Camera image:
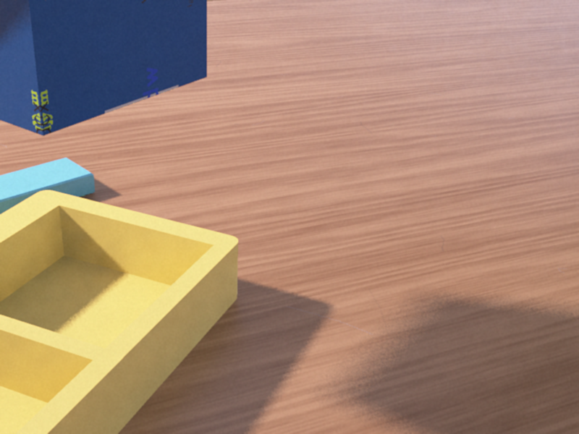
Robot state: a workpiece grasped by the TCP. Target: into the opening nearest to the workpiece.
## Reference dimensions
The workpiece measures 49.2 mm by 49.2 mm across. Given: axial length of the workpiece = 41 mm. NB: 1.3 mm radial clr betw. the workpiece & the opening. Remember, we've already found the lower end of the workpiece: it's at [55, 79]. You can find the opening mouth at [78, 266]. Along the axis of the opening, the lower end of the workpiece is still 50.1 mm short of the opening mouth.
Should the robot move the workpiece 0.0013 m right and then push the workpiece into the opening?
Not yet. Roll the workpiece 11° counterclockwise, as seen from its tail end. Then make that move, and slide it straight in.
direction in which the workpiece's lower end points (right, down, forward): [-0.05, 0.88, 0.47]
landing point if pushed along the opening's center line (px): [73, 265]
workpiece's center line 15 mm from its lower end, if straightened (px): [49, 14]
